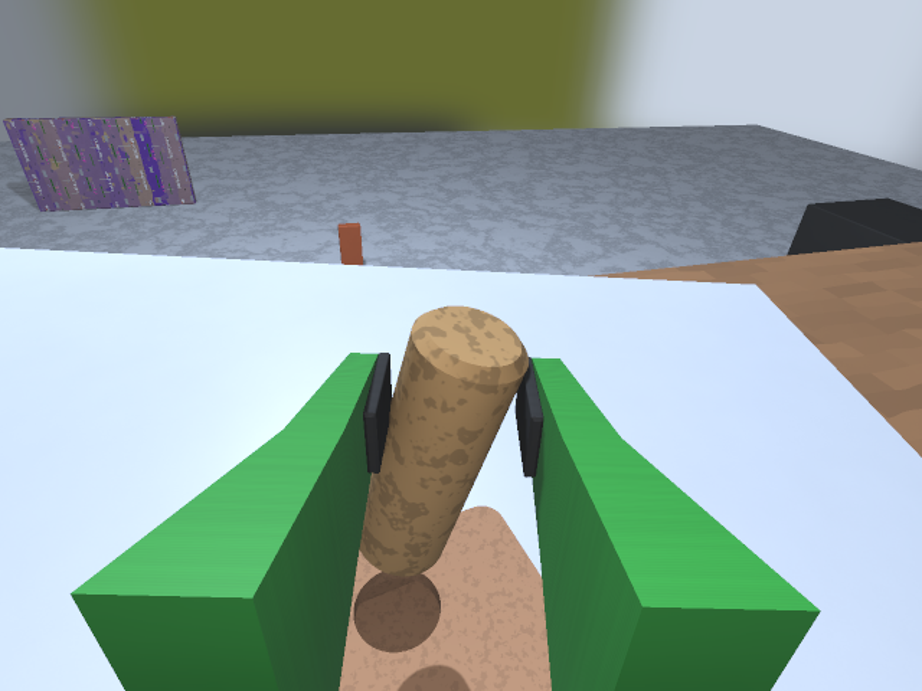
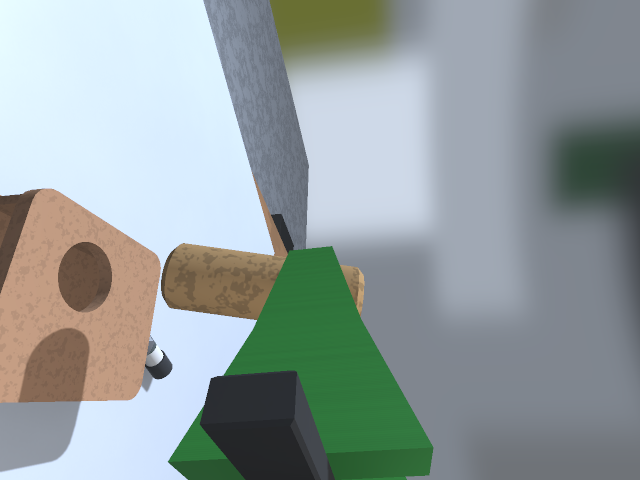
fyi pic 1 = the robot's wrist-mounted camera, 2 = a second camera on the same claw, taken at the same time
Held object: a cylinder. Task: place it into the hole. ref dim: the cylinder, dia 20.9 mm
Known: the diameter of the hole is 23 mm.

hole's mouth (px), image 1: (397, 607)
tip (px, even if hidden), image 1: (399, 538)
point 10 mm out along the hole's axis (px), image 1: (396, 585)
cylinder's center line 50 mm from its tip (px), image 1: (458, 378)
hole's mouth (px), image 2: (87, 276)
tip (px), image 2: (172, 274)
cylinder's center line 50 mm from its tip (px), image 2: (328, 296)
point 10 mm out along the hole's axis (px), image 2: (115, 275)
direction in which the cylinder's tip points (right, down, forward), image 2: [-0.99, -0.14, -0.01]
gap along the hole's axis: 29.3 mm
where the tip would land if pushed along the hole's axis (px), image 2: (89, 279)
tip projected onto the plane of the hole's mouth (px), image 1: (402, 608)
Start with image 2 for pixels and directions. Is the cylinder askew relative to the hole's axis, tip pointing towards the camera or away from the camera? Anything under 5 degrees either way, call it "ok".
towards
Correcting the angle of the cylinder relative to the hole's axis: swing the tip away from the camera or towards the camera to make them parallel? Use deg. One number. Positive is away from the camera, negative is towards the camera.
8
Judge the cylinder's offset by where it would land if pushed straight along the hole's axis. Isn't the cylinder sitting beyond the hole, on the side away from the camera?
Yes
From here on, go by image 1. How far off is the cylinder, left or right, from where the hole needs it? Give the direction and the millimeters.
1.2 mm right
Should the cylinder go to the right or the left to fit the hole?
It should go to the left.
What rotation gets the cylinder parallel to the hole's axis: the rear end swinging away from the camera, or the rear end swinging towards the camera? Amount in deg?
away, 4 degrees
